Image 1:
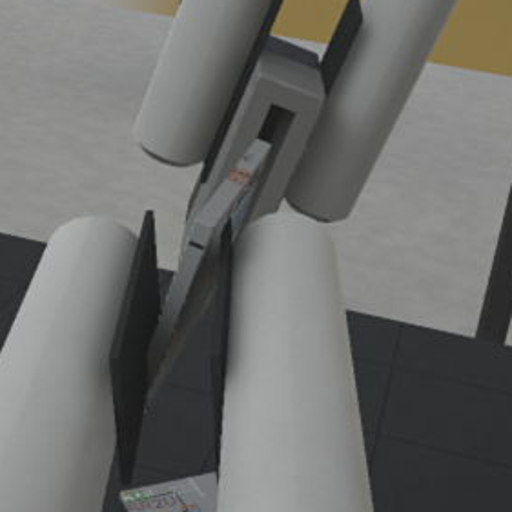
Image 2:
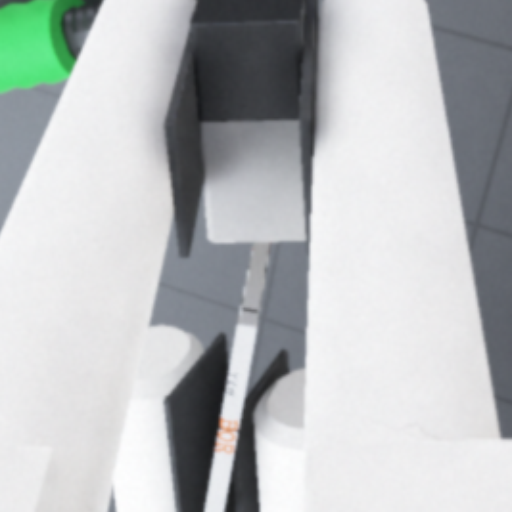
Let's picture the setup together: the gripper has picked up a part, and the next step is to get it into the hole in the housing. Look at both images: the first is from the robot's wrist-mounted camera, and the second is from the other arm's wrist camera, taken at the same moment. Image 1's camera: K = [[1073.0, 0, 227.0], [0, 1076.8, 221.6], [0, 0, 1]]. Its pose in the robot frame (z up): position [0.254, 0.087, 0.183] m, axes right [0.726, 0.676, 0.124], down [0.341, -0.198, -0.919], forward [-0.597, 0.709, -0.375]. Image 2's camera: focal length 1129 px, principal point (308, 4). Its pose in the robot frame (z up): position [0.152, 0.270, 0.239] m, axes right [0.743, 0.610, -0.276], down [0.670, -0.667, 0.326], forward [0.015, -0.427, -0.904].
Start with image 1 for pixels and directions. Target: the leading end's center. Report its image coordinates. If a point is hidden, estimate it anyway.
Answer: (233, 222)

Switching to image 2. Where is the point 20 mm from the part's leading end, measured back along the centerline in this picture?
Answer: (235, 395)

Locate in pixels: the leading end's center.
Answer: (258, 262)

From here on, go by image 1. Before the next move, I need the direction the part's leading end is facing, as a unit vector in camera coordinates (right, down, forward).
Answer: [0.22, -0.33, 0.92]

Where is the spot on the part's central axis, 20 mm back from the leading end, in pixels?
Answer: (195, 278)

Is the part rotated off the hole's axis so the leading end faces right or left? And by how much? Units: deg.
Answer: 11 deg right

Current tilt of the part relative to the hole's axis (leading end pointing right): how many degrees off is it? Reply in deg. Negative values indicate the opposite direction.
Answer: 11

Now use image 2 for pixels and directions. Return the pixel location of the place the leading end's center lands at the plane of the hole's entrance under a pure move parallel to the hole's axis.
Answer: (251, 162)

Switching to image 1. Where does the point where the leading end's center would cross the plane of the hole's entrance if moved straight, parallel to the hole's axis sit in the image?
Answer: (235, 184)

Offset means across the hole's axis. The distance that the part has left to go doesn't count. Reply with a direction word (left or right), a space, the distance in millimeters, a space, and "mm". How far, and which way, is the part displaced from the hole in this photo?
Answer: left 2.0 mm

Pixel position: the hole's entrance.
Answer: (249, 187)

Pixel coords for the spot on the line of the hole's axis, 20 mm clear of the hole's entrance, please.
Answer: (247, 246)

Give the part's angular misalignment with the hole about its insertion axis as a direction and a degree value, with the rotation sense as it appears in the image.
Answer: anticlockwise 2 deg

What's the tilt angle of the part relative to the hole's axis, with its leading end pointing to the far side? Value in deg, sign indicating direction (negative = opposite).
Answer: 4

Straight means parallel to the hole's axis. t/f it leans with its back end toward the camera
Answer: true

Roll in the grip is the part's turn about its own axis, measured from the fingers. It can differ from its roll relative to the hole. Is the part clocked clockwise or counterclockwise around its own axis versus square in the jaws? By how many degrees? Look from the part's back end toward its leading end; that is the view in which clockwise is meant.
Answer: 22 deg clockwise

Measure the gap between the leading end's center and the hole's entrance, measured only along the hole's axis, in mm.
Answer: 13.4

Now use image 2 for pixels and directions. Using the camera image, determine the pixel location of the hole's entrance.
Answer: (269, 164)

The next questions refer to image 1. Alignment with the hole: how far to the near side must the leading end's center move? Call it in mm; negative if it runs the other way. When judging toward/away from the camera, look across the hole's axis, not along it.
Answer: -0.3

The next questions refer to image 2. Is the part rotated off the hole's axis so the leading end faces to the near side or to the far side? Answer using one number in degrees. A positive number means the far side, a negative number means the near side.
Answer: -1
